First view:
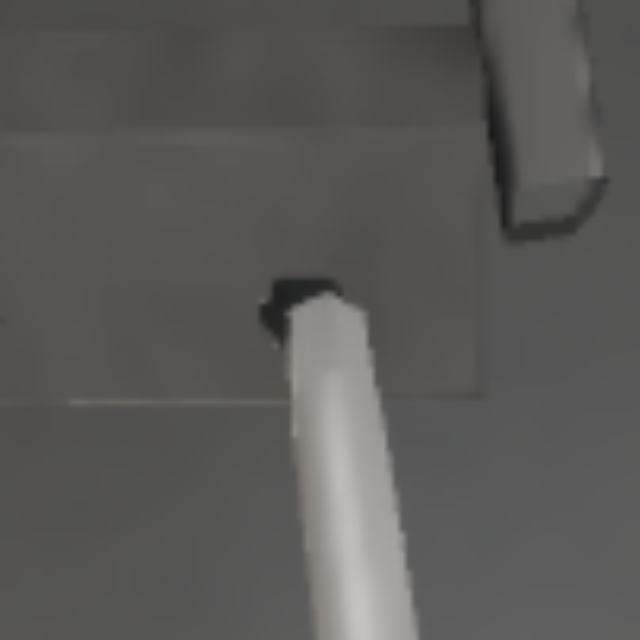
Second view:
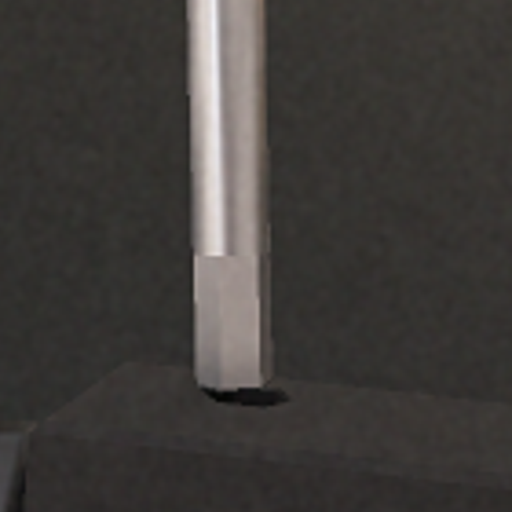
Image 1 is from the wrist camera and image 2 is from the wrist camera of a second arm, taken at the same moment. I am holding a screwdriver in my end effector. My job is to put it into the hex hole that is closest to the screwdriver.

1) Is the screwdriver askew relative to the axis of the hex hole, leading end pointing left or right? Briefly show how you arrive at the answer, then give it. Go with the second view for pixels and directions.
Leading end at [235, 386]
20 mm back along its center line: [228, 118]
If it were straight, that would be at [257, 119]
The difference has a component of 28.6 px left
At about 13.5 px/mm, that's 28.6 / 13.5 = 2.1 mm
Its back end leans asin(2.1 / 20) = 6° that way, so its leading end points right
Answer: Right
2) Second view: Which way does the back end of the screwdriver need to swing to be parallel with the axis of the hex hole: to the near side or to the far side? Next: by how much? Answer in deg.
2° to the near side
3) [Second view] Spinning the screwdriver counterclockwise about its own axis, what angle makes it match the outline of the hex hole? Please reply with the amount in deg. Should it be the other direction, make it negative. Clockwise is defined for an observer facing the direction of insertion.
-23
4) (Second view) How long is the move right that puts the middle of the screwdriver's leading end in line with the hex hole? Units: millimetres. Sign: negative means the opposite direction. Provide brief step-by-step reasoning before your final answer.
Leading end at [235, 386], hex hole at [248, 395]
Gap along the axis ≈ 0.4 mm
Pushed straight in, it lands at [234, 391]
Its miss has a component of 14.2 px left
Scale that way ≈ 13.48 px/mm
Offset = 14.2 / 13.48 = 1.1 mm
Answer: +1.1
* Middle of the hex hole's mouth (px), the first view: [306, 317]
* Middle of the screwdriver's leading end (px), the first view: [324, 327]
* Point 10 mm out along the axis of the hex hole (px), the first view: [299, 397]
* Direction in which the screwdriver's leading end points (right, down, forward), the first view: [-0.09, -0.65, 0.75]
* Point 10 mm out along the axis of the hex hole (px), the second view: [259, 261]
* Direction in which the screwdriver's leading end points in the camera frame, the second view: [0.02, 1.00, 0.01]
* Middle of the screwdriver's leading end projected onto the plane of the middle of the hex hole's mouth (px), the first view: [324, 323]
